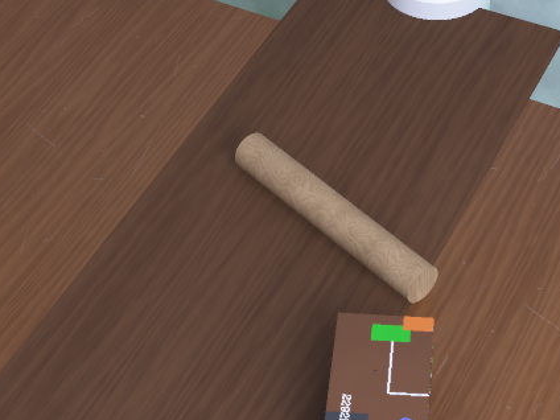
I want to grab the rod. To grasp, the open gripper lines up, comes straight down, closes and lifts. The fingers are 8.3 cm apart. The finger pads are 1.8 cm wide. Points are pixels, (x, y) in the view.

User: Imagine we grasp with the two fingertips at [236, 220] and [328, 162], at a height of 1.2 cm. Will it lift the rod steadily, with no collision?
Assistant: Yes.
